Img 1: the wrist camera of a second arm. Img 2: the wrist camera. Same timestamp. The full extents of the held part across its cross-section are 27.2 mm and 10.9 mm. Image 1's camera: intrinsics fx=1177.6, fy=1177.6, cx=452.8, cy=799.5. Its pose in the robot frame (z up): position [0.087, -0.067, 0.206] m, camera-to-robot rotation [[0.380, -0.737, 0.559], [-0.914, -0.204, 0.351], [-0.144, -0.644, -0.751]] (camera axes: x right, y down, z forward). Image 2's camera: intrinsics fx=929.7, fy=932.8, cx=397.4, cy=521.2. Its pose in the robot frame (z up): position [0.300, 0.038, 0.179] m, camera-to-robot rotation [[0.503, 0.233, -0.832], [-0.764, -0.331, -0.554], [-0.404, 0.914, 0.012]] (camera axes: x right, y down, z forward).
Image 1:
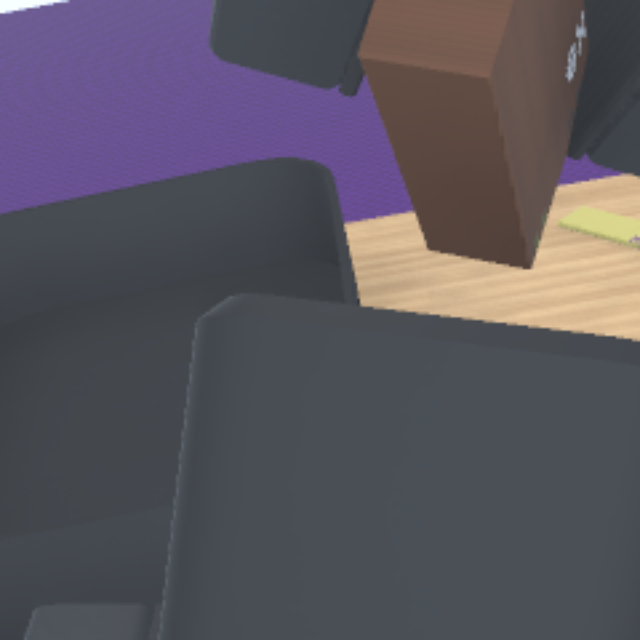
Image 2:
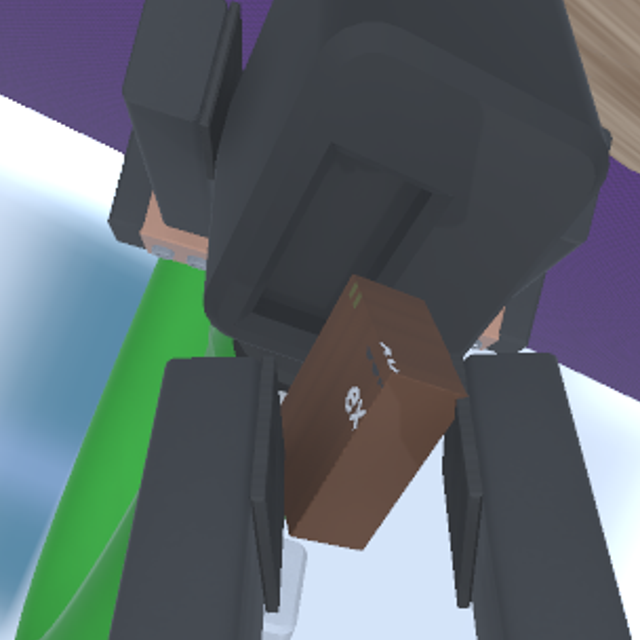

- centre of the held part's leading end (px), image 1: (454, 176)
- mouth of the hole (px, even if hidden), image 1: (412, 364)
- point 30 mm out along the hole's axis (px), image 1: (463, 18)
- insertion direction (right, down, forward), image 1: [-0.16, 0.97, 0.16]
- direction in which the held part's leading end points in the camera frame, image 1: [-0.29, 0.96, -0.04]
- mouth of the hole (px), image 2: (337, 265)
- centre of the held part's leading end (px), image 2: (341, 368)
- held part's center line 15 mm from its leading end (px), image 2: (365, 439)
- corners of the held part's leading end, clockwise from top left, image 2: (352, 273), (423, 299), (331, 449), (265, 431)
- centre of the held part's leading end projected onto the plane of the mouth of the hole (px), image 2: (339, 291)
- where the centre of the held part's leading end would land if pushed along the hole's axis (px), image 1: (427, 356)
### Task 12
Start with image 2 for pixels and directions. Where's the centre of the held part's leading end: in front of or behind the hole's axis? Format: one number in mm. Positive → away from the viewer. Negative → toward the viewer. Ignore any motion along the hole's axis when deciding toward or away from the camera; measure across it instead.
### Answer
5
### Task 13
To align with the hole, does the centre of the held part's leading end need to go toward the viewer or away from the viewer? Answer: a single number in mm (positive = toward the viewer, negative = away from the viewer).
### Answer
5
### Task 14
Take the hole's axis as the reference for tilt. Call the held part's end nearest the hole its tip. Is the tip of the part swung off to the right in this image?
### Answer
No.
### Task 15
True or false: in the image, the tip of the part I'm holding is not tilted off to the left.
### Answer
False
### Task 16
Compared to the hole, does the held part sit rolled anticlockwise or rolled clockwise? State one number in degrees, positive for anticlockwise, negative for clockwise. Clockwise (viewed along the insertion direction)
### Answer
-3
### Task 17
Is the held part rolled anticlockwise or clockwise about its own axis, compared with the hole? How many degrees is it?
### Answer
clockwise, 3°
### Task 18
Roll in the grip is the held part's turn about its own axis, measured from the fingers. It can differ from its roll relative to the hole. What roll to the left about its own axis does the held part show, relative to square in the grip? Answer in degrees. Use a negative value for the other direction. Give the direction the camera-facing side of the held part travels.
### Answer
-29
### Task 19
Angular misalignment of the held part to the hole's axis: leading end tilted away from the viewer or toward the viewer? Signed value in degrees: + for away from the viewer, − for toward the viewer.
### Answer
9
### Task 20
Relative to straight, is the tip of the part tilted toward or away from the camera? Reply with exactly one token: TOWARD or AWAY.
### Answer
AWAY
